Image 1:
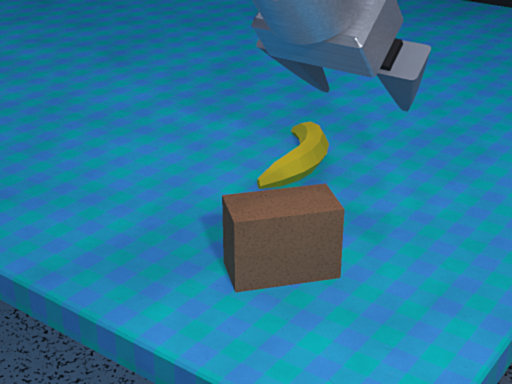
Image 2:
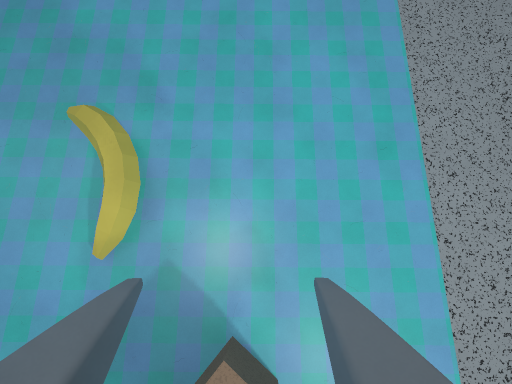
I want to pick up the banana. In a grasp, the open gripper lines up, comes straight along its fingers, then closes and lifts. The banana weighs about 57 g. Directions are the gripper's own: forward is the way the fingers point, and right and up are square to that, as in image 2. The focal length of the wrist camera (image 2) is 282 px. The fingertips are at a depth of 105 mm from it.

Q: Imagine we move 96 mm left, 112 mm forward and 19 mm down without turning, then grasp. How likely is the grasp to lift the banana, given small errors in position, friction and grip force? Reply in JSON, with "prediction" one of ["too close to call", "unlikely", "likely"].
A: {"prediction": "too close to call"}

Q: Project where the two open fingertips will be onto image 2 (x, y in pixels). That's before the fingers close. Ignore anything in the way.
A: (74, 198) and (158, 198)

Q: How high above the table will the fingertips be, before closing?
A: 17 mm

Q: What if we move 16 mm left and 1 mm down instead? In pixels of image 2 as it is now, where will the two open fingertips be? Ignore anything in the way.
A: (100, 283) and (271, 283)

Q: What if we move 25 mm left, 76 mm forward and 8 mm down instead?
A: (149, 207) and (250, 207)

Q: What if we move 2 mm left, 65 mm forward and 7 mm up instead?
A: (177, 192) and (289, 192)

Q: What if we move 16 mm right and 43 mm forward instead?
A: (205, 222) and (329, 221)

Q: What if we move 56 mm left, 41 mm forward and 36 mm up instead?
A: (38, 156) and (179, 156)

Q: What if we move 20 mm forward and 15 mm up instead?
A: (154, 218) and (308, 218)

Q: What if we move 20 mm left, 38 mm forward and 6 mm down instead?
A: (131, 237) and (258, 237)

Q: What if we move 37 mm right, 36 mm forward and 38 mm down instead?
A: (245, 288) and (362, 288)
